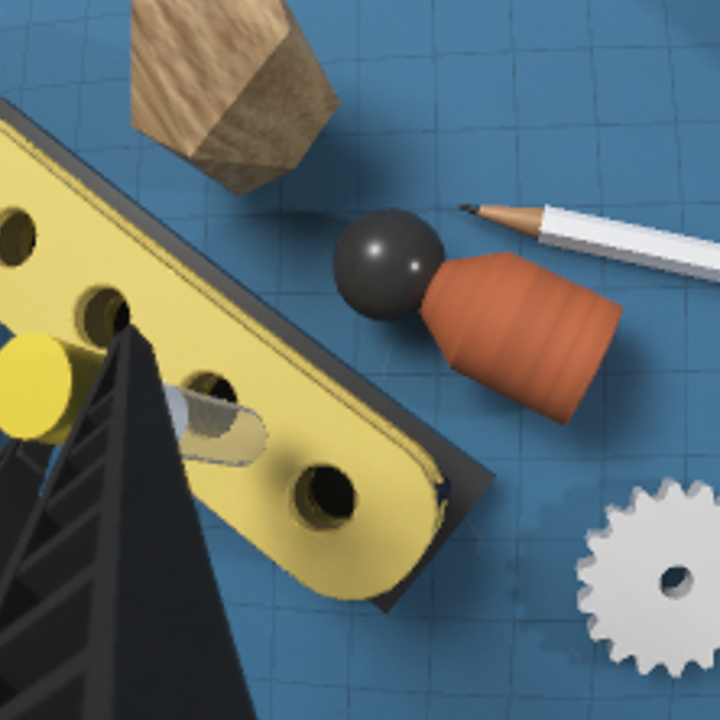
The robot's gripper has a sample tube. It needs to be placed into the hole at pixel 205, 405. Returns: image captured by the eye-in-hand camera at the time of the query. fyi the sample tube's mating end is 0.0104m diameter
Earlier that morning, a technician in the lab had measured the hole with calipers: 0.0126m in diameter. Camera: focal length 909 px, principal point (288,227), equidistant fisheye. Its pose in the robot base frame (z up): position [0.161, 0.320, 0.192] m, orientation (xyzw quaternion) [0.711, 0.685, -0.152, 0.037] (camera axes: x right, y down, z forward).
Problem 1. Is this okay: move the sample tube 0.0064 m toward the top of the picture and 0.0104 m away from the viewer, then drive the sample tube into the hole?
Not yet. Swing the sample tube's rear end 10.1 deg toward the bottom of the picture and 5.8 deg toward the viewer, pivoting on its tip. Then make that move, and push it straight in.
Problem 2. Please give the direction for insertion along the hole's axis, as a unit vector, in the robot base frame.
[0.00, 0.00, -1.00]
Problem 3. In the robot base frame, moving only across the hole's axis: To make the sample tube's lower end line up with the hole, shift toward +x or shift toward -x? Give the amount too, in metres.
-x, 0.0050 m
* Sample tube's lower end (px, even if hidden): (241,437)
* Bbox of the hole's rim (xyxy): [174, 372, 237, 439]
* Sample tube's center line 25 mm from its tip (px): (167,420)
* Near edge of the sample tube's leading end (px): (266,433)
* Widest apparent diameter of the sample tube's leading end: 55 px
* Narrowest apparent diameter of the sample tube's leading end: 49 px
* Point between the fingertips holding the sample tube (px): (87,381)
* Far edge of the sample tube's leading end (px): (216,441)
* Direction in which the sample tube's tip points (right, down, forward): [0.38, 0.30, 0.87]
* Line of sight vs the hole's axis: 20.8 deg
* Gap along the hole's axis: 0.0124 m
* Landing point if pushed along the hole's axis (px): (262,433)
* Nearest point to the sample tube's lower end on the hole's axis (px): (179,408)
